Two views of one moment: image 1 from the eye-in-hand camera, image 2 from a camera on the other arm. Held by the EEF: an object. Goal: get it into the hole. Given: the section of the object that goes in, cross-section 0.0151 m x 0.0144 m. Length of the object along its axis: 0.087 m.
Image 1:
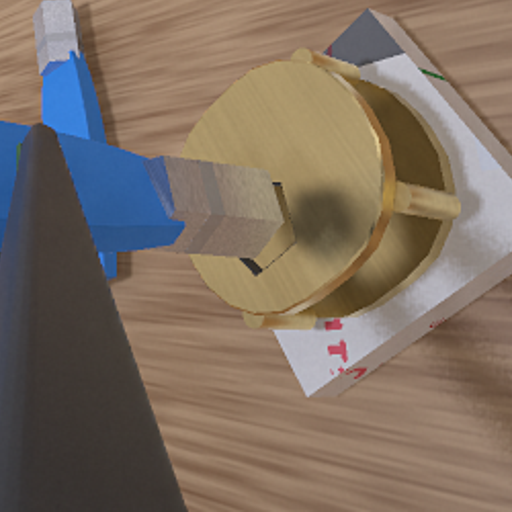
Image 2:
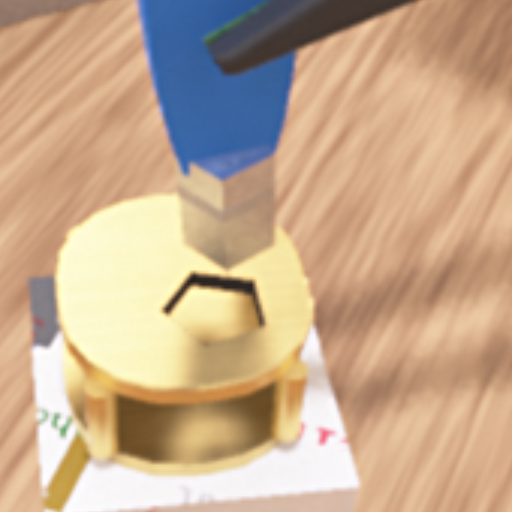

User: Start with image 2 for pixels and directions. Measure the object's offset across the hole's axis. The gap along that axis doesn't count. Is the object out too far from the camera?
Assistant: Yes

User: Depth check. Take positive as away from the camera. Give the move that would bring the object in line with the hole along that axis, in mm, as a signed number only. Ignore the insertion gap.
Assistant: -7.1

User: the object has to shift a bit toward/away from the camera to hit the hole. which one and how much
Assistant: toward, 7.1 mm

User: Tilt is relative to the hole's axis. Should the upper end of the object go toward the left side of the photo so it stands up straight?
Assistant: No

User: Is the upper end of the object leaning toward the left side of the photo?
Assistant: Yes

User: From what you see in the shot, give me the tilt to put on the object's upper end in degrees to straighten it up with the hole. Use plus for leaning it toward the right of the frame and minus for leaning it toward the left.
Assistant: 4°

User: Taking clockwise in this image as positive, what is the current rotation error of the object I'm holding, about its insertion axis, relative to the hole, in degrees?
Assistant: -6°

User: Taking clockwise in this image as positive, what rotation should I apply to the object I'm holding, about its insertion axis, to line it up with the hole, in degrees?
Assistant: +6°

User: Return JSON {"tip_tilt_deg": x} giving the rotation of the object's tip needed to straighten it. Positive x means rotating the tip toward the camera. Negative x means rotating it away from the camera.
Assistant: {"tip_tilt_deg": 9}

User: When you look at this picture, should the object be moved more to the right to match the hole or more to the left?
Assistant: left
